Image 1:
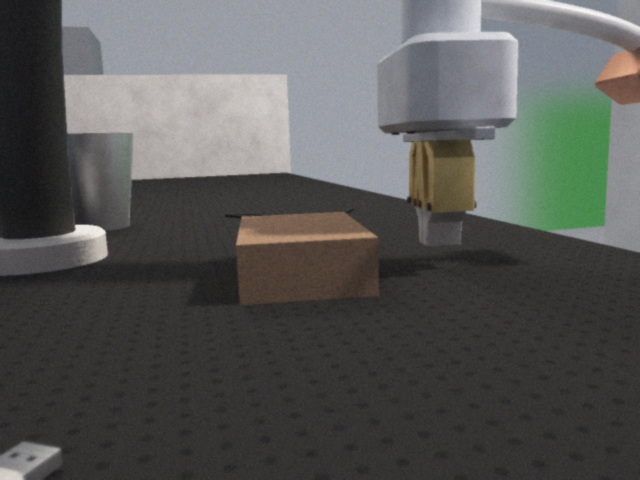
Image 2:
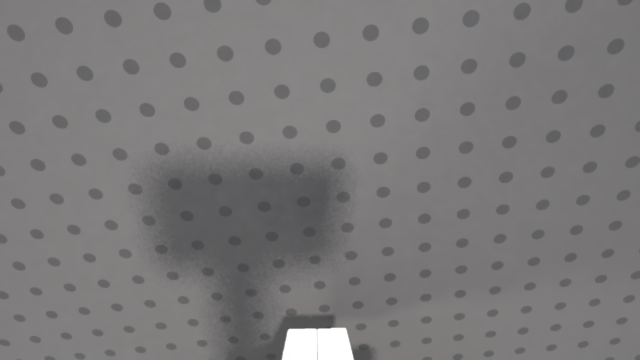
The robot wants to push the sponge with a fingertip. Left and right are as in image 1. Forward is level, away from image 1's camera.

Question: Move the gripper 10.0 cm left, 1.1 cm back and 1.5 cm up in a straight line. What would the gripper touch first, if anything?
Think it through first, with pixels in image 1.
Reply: Path of the gripper's tip: [439, 242] to [273, 227]
Height above the table: 1.5 cm to 3.0 cm
After 4.0 cm, a finger hits the sponge at [358, 237].
Answer: The sponge
